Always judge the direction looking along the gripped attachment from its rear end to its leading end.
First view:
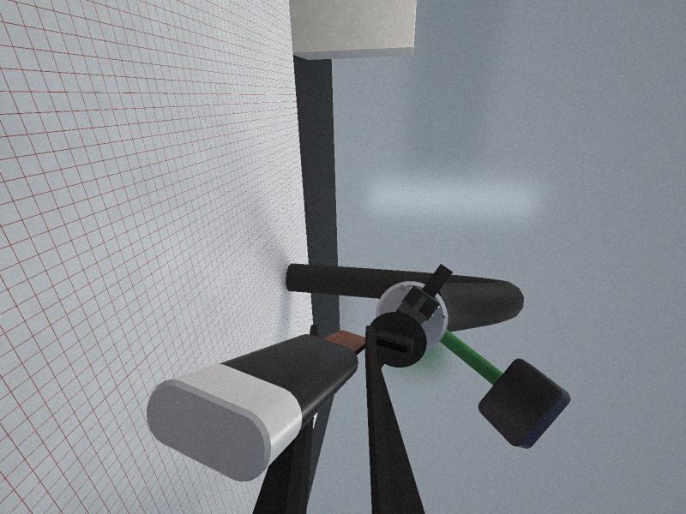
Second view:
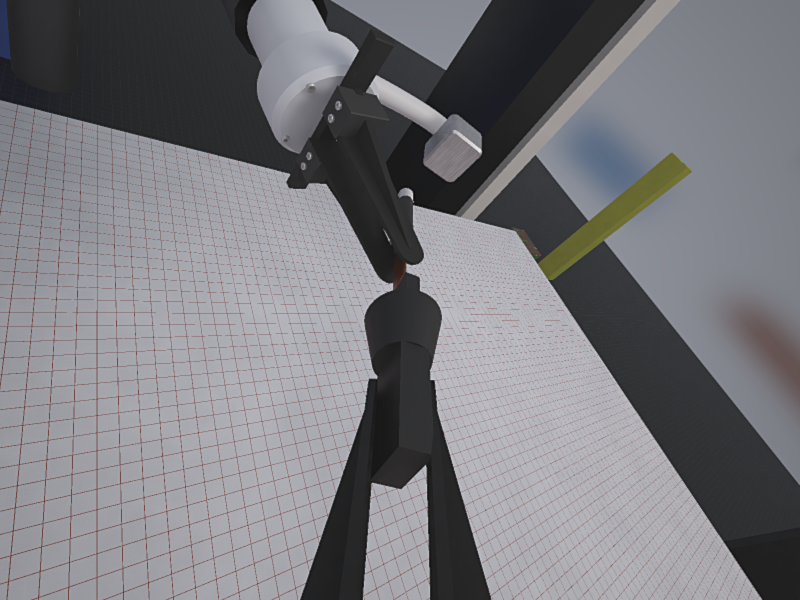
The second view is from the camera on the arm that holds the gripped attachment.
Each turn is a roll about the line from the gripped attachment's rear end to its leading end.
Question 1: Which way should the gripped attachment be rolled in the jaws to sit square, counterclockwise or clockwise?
Counterclockwise
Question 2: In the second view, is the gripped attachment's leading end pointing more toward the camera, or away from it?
Away
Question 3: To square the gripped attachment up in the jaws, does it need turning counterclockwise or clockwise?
Counterclockwise
